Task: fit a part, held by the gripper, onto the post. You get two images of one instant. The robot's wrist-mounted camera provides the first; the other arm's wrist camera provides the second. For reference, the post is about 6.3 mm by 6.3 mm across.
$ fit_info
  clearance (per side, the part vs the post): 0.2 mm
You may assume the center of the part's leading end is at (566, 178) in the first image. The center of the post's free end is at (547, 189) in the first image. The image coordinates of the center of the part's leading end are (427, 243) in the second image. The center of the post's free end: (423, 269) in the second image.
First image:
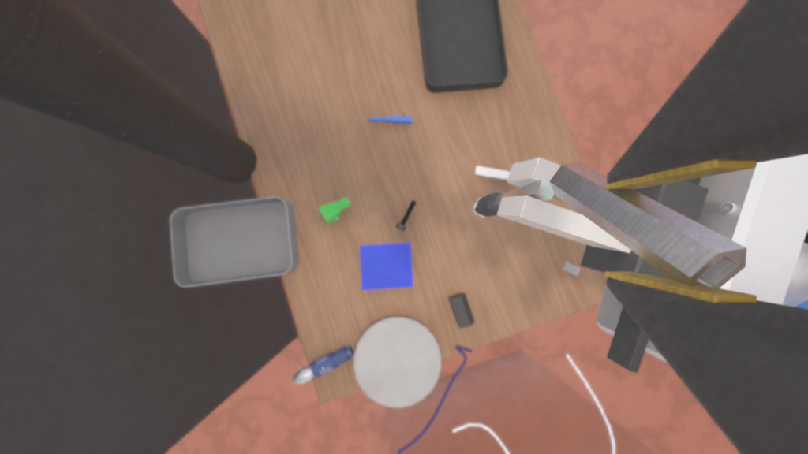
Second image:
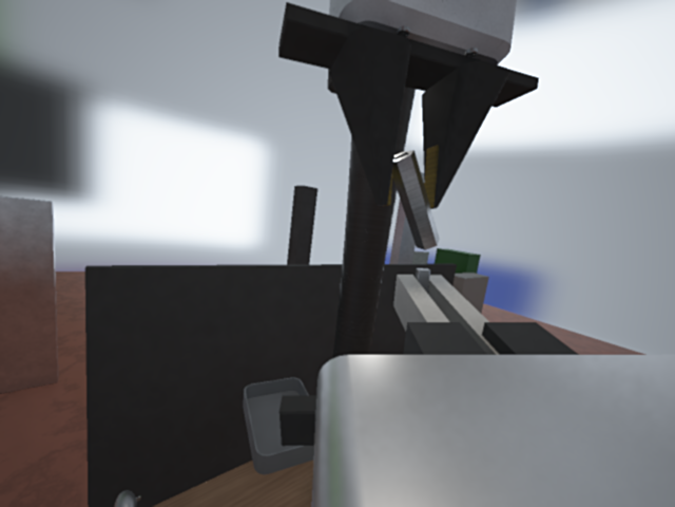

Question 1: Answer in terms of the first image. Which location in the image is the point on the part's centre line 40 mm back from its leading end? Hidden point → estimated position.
(675, 245)
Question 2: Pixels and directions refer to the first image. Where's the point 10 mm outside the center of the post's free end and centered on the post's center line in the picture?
(560, 185)
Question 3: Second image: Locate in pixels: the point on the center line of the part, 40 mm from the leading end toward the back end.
(406, 175)
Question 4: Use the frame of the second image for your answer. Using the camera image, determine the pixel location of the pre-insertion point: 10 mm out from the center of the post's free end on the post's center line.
(424, 251)
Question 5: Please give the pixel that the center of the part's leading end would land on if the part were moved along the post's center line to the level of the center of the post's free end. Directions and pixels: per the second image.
(425, 269)
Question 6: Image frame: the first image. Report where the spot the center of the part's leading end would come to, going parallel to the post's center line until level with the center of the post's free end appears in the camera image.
(547, 184)
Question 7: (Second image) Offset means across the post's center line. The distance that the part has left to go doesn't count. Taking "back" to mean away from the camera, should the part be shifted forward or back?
forward
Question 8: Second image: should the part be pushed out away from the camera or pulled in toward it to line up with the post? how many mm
pulled in toward the camera, 1.0 mm
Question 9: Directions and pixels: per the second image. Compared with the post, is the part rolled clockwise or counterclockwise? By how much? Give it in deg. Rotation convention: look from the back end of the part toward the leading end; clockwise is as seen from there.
Counterclockwise, 1°
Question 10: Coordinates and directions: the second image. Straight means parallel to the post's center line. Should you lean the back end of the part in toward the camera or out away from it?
away
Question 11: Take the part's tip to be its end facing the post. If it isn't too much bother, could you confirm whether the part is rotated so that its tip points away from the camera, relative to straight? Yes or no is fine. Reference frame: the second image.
Yes
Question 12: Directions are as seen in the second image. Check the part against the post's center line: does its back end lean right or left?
Left
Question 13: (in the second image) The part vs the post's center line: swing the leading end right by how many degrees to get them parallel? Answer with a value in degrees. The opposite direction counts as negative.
-18
